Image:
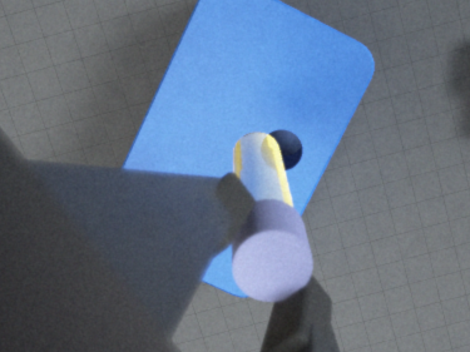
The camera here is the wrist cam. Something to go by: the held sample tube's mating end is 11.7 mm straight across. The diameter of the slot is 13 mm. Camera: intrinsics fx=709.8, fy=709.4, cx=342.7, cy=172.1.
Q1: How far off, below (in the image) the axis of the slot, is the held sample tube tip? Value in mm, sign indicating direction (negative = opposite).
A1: -6.7
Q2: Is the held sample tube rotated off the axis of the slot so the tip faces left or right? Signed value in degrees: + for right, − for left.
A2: -7
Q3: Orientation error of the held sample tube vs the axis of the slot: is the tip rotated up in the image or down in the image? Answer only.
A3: Up
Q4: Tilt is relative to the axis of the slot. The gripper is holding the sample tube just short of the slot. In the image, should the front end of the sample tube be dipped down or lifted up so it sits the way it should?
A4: down
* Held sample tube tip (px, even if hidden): (256, 152)
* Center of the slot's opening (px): (281, 150)
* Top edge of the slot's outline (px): (281, 129)
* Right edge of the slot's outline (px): (302, 150)
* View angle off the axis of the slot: 10 degrees
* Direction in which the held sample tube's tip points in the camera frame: [-0.16, -0.36, 0.92]
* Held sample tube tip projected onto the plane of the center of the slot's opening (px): (266, 128)
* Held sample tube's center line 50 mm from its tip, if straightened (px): (234, 202)
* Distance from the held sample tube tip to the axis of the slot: 8.1 mm
